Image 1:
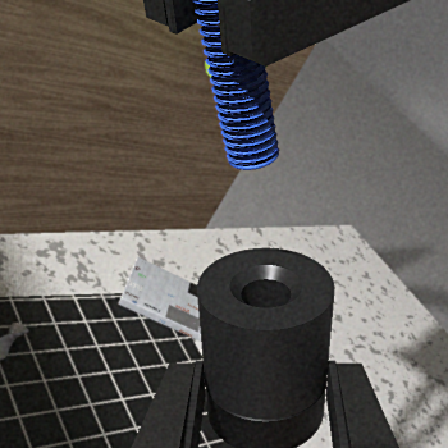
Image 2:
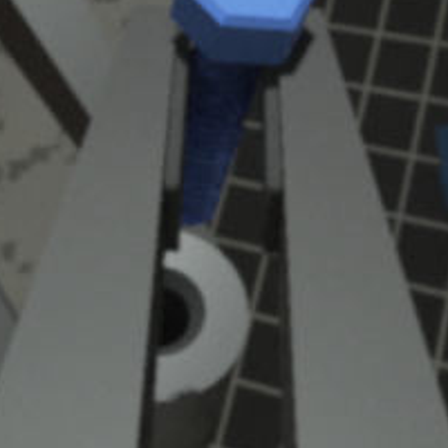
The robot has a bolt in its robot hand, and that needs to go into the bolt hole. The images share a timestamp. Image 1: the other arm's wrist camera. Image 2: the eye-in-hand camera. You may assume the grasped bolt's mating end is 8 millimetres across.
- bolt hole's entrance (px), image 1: [265, 285]
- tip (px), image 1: [253, 157]
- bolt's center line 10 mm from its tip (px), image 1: [241, 92]
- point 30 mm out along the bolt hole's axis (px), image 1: [266, 118]
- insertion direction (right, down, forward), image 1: [-0.01, 0.78, 0.62]
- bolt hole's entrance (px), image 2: [158, 309]
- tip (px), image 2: [184, 201]
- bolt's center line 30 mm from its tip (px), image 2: [240, 13]
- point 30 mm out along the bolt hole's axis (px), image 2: [181, 188]
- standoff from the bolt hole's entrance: 24.3 mm
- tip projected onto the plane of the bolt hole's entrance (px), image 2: [166, 297]
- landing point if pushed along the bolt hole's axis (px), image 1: [255, 288]
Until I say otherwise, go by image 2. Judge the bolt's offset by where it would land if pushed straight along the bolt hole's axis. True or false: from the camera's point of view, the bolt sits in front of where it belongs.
False
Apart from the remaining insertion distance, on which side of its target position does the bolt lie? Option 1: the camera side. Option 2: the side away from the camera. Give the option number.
2
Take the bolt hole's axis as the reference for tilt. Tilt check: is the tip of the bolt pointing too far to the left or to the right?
left
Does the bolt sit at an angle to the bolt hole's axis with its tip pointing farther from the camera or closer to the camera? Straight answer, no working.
closer
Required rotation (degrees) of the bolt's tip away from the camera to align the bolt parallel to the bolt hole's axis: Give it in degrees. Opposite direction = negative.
+9
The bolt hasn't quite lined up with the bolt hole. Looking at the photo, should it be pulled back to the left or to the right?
It should be pulled back to the left.
